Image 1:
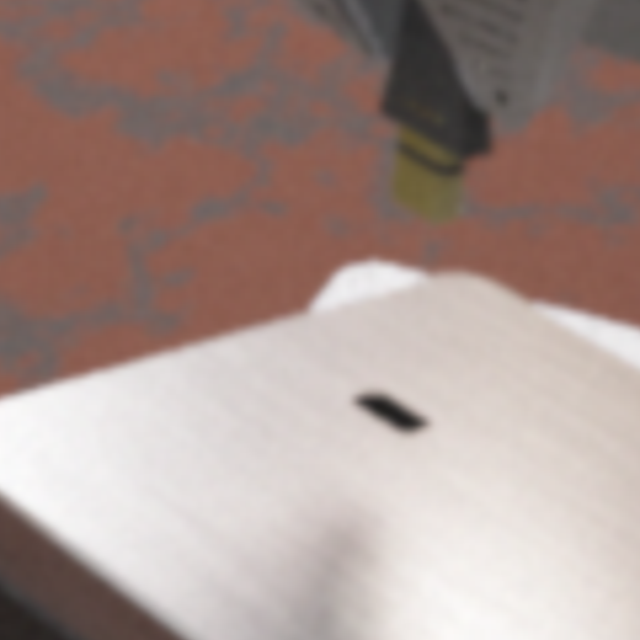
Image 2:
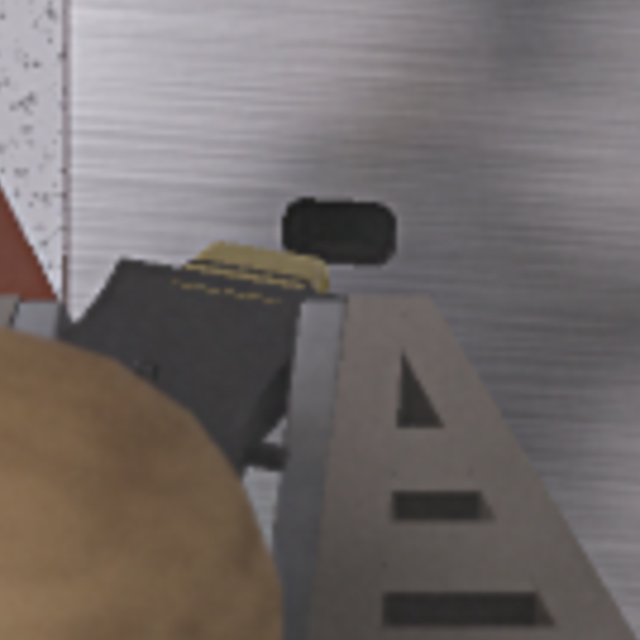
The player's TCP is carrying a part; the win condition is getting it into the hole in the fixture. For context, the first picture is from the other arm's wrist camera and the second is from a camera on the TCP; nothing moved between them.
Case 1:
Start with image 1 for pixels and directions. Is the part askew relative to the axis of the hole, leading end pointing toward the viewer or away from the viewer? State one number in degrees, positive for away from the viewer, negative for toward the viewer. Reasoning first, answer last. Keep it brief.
If it were straight, the part would be seen about 68° from end-on
It's seen about 68° from end-on
Its tail end leans 68 - 68 = 0°
So: 0

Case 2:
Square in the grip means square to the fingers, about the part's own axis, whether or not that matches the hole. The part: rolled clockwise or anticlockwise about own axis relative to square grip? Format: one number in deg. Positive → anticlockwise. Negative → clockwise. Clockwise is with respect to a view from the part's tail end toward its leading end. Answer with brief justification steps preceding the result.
Across its leading end, its midline runs from [411, 210] to [437, 205]
Square in the fingers, that would run from [413, 211] to [435, 204]
So it's rolled about 10° clockwise
So: -10

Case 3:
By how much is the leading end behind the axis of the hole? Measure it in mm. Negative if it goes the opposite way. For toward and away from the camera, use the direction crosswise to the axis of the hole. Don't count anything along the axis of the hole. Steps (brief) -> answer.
Image 1: leading end at [424, 208], hole at [391, 412]
Image 2: leading end at [266, 278], hole at [339, 232]
Let g be the gap along the axis, d the offset away from image 1's camera, and s the offset to the right in image 1
s ≈ 0.1 mm
In image 1 it looks 23.8 mm out along the axis: 0.88 g + 0.48 d = 23.8
In image 2 it looks -2.1 mm across the axis (right is positive): -0.96 d + 0.27 s = -2.1
Solving: g = 25.8 mm, d = 2.2 mm
So: 2.2
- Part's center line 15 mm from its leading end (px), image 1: [441, 78]
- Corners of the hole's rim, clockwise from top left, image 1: [347, 400], [378, 389], [435, 424], [404, 436]
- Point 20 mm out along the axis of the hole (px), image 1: [414, 262]
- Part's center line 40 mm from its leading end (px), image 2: [8, 552]
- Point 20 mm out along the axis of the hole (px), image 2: [299, 284]
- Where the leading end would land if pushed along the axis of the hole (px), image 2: [325, 212]
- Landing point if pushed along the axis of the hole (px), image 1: [393, 404]

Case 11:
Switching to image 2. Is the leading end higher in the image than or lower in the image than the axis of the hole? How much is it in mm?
Higher, 1.8 mm

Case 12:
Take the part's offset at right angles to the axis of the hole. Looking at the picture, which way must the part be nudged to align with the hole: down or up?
Down
